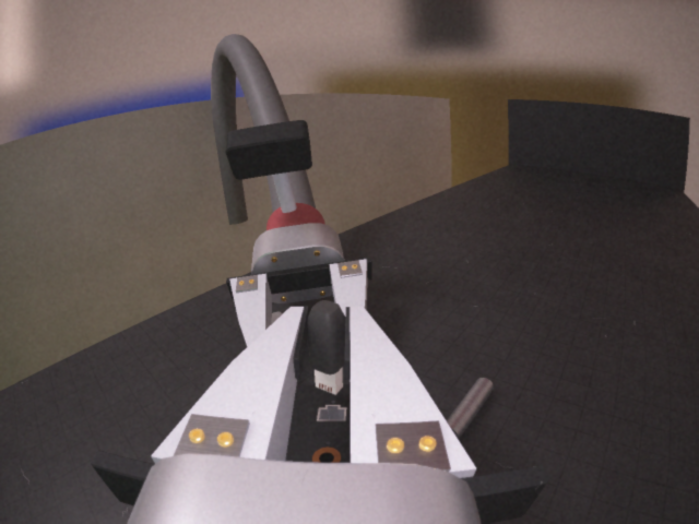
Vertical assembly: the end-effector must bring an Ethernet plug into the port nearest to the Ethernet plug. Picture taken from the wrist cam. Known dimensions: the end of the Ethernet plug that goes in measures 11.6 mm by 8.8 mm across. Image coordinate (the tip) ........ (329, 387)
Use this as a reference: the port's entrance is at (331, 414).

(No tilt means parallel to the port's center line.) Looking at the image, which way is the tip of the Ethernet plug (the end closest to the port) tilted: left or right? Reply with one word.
left
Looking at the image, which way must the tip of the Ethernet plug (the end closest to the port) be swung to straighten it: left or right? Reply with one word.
right
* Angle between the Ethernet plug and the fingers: 90 degrees
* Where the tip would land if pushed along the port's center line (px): (331, 403)
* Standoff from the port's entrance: 11.7 mm
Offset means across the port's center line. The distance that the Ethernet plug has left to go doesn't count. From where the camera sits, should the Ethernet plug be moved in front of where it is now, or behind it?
in front
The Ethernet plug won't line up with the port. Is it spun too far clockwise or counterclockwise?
It's spun 26° too far clockwise.
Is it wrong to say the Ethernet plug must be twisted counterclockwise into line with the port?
No
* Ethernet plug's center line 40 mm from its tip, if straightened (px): (319, 319)
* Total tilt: 5 degrees
